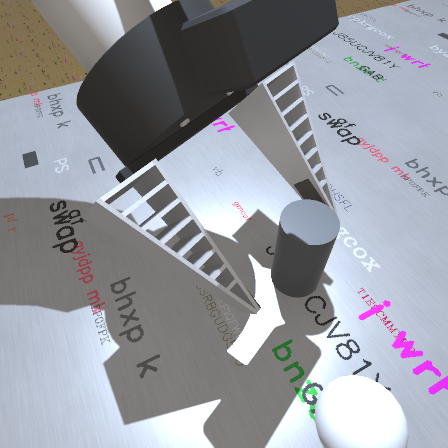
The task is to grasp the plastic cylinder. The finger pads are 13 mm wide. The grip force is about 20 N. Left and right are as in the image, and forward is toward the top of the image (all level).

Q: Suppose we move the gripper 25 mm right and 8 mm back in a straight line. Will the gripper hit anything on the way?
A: No
